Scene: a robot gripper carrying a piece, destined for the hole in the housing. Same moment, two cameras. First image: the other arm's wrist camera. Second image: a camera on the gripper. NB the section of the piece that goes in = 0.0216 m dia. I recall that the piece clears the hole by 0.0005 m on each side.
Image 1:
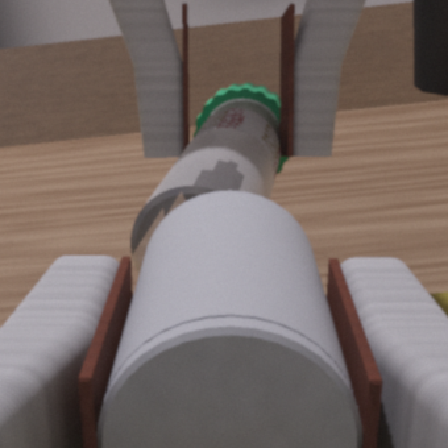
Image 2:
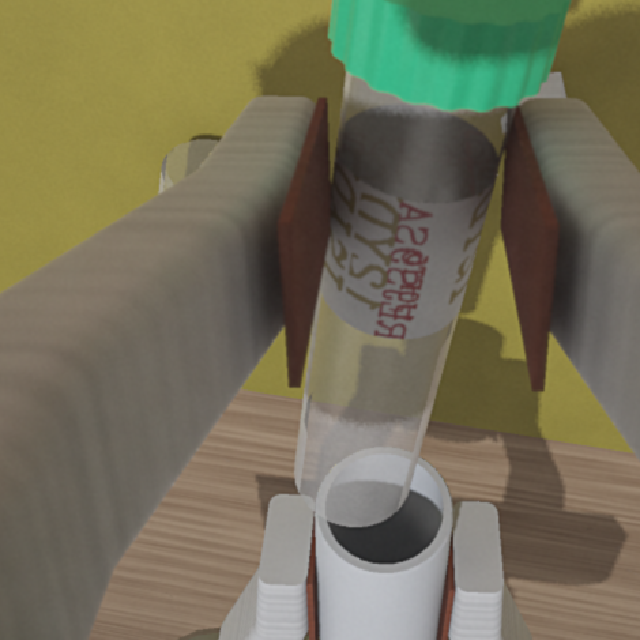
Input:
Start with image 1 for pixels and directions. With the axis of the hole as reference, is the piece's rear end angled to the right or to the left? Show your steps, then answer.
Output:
Tip at [192, 250]
50 mm back along its center line: [226, 176]
If it were straight, that would be at [201, 176]
The difference has a component of 24.4 px to the right
At about 4.47 px/mm, that's 24.4 / 4.47 = 5.5 mm
Its rear end leans asin(5.5 / 50) = 6° that way, so its tip points to the left
=> right
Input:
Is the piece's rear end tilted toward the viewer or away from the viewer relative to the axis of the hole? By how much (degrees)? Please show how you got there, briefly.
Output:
Tip at [192, 250]
50 mm back along its center line: [226, 176]
If it were straight, that would be at [201, 176]
The difference has a component of 2.0 px toward the viewer
At about 4.4 px/mm, that's 2.0 / 4.4 = 0.5 mm
Its rear end leans asin(0.5 / 50) = 1° that way, so its tip points away from the viewer
=> 1° toward
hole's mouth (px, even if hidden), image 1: [229, 273]
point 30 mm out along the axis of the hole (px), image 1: [229, 216]
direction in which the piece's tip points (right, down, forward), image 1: [-0.11, 0.41, -0.91]
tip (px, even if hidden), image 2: [352, 473]
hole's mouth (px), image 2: [384, 506]
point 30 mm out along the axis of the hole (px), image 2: [389, 407]
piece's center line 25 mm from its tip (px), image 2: [370, 387]
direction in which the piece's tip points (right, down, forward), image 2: [-0.15, 0.80, 0.58]
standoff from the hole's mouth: 10.4 mm
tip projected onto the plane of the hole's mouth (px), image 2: [352, 505]
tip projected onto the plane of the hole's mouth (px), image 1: [189, 272]
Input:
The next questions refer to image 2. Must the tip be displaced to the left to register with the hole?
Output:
no
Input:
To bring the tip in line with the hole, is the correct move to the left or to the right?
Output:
right
